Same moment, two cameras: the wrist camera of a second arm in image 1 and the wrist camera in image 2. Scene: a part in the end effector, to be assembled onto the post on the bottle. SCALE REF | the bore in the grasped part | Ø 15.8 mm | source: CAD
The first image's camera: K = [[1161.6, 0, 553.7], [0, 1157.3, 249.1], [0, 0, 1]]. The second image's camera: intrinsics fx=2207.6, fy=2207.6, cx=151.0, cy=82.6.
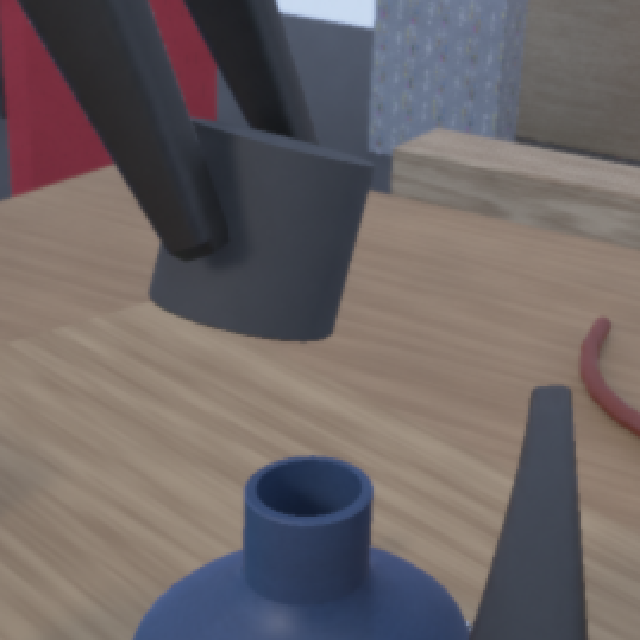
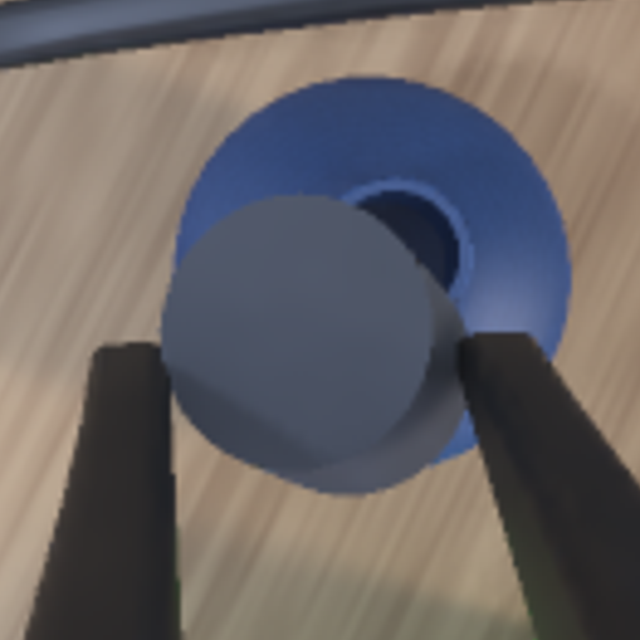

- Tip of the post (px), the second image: (395, 254)
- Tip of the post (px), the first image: (309, 487)
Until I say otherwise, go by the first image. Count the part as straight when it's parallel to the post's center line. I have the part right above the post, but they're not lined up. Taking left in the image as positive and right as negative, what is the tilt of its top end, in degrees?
-12°
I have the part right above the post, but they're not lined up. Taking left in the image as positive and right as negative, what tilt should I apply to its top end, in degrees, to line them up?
12°
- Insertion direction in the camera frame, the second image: [0.00, 0.16, 0.99]
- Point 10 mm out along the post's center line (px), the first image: (311, 407)
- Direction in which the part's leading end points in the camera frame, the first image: [-0.26, 0.96, 0.09]
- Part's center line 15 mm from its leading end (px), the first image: (273, 185)
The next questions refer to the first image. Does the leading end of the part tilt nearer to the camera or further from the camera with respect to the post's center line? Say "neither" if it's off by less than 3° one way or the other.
Nearer
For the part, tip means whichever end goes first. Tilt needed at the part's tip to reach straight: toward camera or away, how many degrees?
Away, 12°
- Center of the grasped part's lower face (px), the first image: (241, 314)
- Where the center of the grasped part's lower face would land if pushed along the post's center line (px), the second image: (332, 375)
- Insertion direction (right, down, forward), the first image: [-0.10, 0.93, 0.35]
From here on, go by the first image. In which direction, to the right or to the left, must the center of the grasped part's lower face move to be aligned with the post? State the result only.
Right
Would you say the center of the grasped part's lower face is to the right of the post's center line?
No
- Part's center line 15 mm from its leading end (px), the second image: (308, 341)
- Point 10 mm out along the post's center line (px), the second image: (408, 244)
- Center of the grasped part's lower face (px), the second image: (348, 369)
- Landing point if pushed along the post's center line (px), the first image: (241, 444)
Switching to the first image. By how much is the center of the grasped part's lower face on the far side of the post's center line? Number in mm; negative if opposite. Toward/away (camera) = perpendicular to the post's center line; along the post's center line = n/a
9.6
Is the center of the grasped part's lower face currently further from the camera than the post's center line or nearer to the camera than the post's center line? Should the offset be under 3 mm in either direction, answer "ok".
Further
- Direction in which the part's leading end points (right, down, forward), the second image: [0.28, 0.26, 0.92]
